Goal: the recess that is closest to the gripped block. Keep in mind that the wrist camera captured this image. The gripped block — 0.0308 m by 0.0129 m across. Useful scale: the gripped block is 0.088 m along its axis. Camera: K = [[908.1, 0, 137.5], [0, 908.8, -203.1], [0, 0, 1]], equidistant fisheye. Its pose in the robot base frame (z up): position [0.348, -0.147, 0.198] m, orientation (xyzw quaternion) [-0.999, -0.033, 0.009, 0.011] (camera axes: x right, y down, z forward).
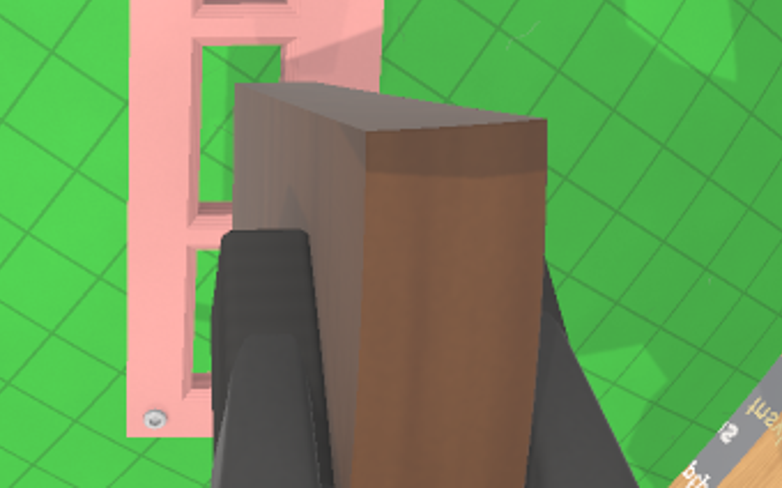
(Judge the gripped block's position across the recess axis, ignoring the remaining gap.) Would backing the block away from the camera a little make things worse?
Yes

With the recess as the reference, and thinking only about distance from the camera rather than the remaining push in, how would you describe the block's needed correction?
Closer to the camera

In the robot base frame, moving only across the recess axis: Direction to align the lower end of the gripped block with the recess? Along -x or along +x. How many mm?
-x, 4 mm

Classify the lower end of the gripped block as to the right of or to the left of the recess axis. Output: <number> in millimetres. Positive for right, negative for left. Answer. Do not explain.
+3

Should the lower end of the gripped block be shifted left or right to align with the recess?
left

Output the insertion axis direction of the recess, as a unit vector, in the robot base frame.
[0.00, 0.00, -1.00]

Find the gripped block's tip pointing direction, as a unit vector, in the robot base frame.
[0.01, -0.25, -0.97]

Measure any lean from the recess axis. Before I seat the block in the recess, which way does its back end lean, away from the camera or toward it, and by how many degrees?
Toward the camera, by 14 degrees.

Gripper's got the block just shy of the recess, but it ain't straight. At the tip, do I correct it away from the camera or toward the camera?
Toward

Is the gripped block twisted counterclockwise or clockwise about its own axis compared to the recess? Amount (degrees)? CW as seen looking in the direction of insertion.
0°
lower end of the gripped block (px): (273, 176)
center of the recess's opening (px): (242, 136)
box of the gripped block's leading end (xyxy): [230, 81, 313, 268]
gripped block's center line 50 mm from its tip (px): (337, 238)
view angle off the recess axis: 21°
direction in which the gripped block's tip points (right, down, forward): [0.01, 0.27, 0.96]
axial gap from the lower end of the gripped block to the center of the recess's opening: 15 mm
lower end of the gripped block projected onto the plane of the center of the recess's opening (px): (262, 145)
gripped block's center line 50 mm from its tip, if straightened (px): (327, 342)
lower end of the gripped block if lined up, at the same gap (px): (251, 167)
